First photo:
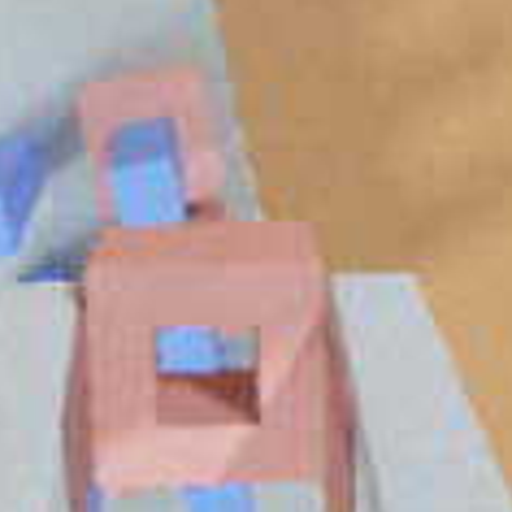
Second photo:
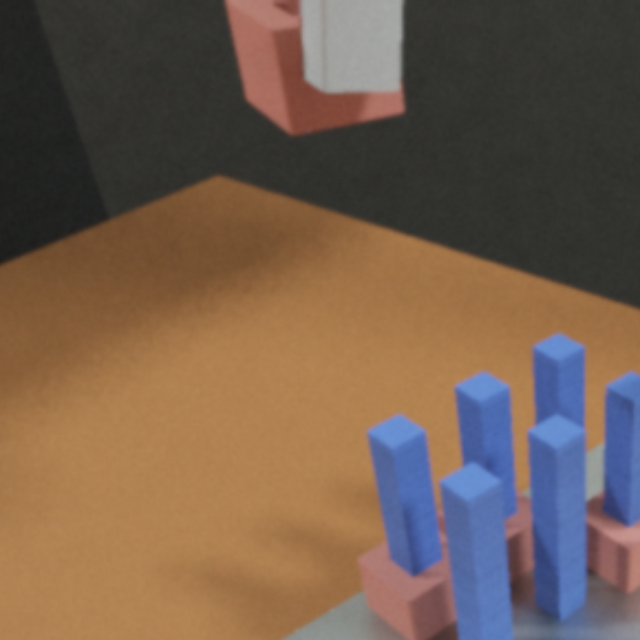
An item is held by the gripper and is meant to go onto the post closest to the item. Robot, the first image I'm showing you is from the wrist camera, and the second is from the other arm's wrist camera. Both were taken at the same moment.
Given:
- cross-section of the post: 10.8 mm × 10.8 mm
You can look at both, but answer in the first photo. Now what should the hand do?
Roll the item 11° anticlockwise, as seen from its back end. Shift the item 9 mm to the left and 1 mm toward the bottom of the picture. Then push it straight on.
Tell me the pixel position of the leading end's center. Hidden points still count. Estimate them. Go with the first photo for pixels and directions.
(205, 325)
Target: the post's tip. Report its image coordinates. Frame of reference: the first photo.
(146, 195)
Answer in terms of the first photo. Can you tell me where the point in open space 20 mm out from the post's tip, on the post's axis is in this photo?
(143, 222)
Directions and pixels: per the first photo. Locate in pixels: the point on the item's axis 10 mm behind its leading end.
(206, 351)
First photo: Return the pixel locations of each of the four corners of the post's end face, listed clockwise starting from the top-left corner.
(107, 171), (170, 158), (184, 219), (121, 233)
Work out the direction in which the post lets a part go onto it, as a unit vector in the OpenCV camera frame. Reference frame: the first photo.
[-0.07, -0.16, 0.98]
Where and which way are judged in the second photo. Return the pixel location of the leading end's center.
(325, 106)
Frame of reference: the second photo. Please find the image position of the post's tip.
(396, 431)
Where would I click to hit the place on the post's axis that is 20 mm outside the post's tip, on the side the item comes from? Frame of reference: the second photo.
(385, 364)
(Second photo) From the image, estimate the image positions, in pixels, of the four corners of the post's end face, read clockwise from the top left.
(366, 431), (400, 414), (425, 430), (392, 448)
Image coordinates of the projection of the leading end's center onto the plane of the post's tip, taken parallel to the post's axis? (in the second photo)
(378, 416)
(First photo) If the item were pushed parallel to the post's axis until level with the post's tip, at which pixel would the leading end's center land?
(197, 189)
